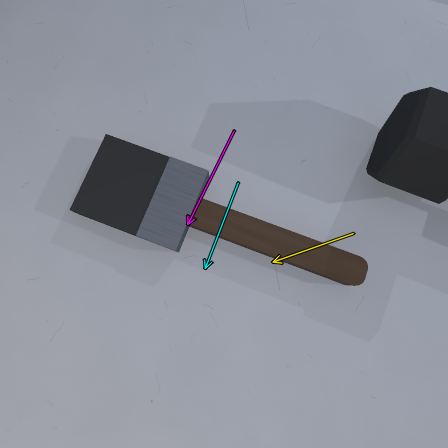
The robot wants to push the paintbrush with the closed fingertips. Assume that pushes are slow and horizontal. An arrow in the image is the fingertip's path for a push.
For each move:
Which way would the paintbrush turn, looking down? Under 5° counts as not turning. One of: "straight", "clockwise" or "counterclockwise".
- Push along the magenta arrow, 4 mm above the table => straight
